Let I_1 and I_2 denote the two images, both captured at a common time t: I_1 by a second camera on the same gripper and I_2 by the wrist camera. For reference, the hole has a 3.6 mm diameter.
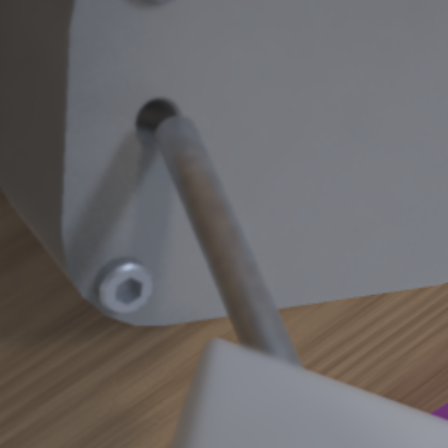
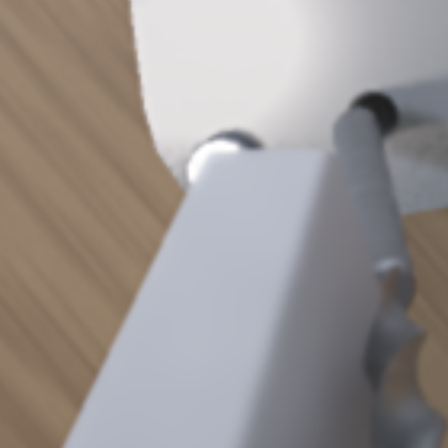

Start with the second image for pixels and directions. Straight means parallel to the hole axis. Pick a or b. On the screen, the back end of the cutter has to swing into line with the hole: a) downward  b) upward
b

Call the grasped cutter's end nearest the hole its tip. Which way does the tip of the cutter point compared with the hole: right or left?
Left
